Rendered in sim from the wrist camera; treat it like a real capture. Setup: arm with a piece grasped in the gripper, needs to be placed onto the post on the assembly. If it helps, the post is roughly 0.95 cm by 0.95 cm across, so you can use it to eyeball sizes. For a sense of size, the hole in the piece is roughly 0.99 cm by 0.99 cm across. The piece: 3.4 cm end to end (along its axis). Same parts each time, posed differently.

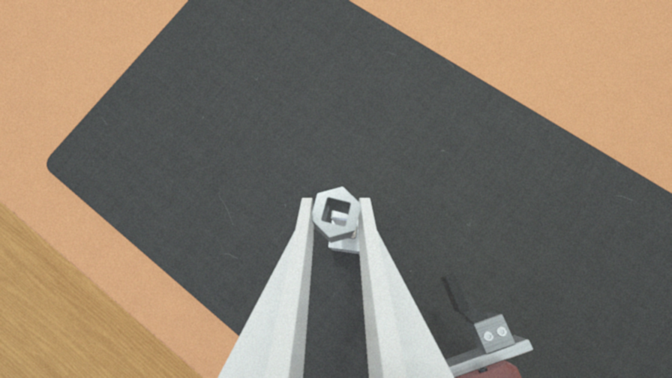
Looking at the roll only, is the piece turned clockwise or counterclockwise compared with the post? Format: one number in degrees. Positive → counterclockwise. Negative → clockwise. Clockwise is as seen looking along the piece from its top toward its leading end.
-7
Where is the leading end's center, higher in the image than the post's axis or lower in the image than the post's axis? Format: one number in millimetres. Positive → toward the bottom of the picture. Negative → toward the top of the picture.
8.5
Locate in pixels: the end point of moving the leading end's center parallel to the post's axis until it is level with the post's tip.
(338, 226)
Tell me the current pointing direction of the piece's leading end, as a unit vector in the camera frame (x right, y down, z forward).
[0.00, 0.21, 0.98]

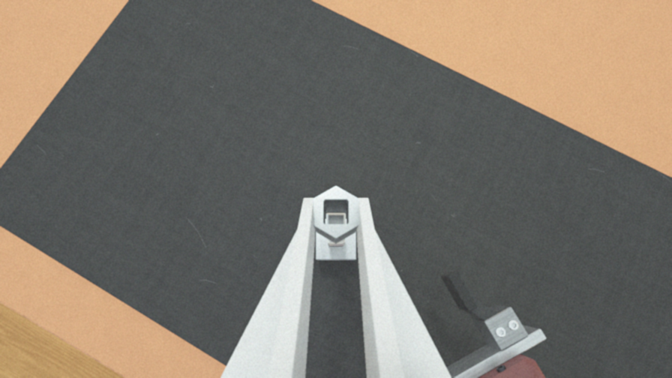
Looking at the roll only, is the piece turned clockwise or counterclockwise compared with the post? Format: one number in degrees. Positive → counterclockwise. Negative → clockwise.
0
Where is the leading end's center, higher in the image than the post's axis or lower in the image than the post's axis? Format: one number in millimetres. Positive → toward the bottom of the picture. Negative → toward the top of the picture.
0.0
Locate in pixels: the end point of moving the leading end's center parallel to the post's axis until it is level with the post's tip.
(335, 222)
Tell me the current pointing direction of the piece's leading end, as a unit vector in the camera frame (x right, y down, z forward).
[0.00, 0.21, 0.98]

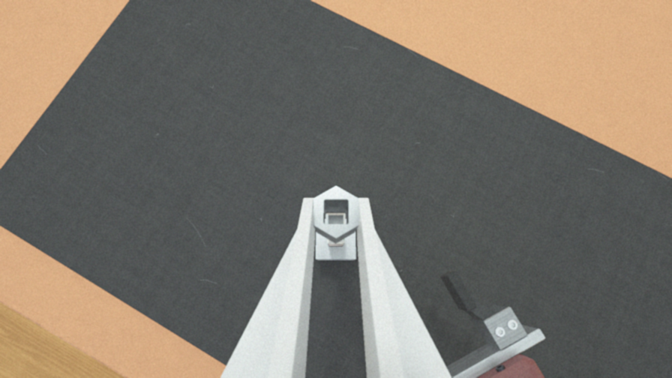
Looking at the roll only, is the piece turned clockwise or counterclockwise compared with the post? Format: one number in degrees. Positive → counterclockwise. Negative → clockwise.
0
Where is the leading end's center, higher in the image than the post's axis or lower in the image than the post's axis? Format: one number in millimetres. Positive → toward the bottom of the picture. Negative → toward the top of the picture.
0.0
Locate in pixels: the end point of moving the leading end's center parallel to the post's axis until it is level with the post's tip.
(335, 222)
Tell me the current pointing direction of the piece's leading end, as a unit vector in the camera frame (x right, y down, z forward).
[-0.01, 0.21, 0.98]

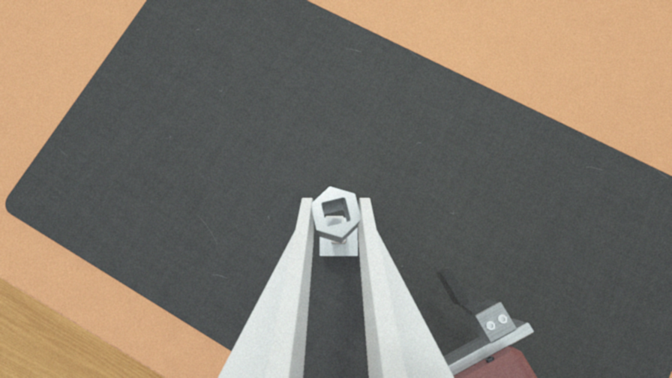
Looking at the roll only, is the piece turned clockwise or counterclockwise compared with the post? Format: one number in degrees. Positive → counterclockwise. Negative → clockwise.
14
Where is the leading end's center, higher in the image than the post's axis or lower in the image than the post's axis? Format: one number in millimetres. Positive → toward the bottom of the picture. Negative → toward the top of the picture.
0.2
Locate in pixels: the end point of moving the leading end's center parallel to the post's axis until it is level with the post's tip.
(336, 225)
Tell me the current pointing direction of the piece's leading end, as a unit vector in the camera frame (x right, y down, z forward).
[0.00, 0.21, 0.98]
